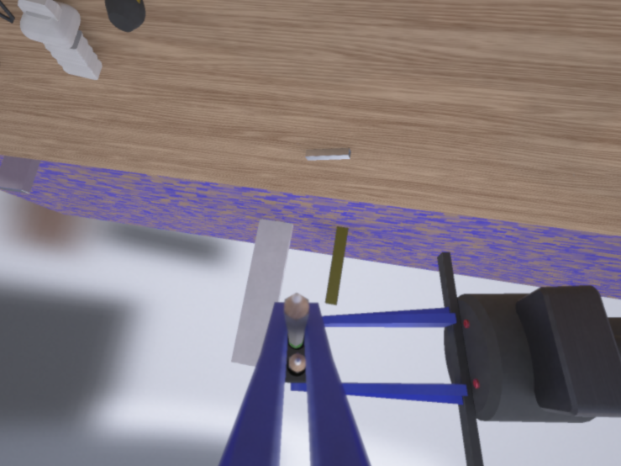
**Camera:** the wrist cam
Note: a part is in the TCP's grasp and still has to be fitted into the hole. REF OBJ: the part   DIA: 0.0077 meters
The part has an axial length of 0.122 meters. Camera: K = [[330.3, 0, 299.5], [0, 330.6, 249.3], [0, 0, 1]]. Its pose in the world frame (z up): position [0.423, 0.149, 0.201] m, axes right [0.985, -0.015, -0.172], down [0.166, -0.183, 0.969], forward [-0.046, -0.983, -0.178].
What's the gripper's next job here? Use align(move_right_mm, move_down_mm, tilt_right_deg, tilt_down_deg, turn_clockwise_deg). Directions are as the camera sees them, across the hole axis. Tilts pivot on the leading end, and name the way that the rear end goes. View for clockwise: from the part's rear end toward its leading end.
align(0.7, -2.3, 0, 0, 0)
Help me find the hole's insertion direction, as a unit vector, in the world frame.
[0.00, -0.99, 0.17]
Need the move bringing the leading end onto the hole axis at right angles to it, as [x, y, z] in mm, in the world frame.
[0.3, -0.4, -2.3]
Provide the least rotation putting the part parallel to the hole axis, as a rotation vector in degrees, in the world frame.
[0, 0, 0]
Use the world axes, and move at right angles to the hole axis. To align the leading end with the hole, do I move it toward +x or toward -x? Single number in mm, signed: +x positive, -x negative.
0
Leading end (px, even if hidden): (295,341)
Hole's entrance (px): (296,339)
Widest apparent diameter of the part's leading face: 10 px
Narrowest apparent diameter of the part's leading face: 10 px
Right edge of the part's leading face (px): (300,341)
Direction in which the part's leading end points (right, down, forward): [-0.01, 0.35, 0.94]
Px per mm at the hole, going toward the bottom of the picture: 1.7
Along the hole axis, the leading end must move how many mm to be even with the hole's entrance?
Can't tell exactly from nearly end-on: roughly 7 to 30 mm. A side view would help.
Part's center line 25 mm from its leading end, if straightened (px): (296,336)
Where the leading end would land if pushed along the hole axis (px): (295,343)
